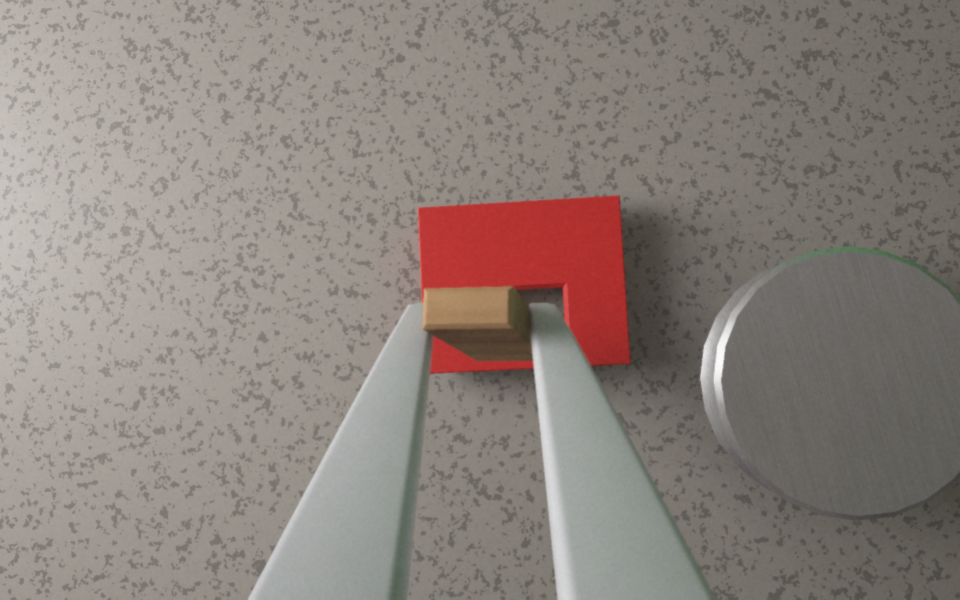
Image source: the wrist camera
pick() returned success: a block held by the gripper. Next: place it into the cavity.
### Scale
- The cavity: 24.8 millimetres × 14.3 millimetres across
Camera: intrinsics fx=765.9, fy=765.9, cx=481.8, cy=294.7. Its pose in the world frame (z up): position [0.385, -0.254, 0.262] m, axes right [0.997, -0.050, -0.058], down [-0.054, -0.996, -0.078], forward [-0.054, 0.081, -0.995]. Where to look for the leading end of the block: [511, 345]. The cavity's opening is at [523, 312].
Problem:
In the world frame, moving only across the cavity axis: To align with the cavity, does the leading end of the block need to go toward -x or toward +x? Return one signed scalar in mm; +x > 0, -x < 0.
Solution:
+4

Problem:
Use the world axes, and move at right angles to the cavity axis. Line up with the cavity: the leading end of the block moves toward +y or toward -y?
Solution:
+y

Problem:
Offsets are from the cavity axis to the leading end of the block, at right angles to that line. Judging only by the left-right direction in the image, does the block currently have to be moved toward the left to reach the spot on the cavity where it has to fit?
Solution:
No

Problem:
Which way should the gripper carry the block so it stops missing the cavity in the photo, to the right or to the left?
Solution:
It should carry it to the right.

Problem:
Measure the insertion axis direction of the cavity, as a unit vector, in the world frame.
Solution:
[0.00, 0.00, -1.00]

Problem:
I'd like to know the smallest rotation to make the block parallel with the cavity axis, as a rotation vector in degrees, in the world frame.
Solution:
[8, 8, 0]

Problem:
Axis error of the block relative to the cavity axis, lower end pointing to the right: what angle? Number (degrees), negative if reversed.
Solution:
+9

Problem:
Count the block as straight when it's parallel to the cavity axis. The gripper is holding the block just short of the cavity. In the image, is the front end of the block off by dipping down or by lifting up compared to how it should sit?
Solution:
down

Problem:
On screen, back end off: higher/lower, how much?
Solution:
Higher, 8°

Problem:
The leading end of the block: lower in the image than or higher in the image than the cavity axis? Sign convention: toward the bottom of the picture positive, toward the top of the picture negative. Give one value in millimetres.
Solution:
+10

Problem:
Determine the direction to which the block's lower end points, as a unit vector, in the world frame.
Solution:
[0.14, -0.14, -0.98]
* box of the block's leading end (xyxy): [480, 332, 542, 357]
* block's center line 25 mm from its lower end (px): [494, 330]
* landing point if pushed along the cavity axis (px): [512, 346]
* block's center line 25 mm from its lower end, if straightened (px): [509, 344]
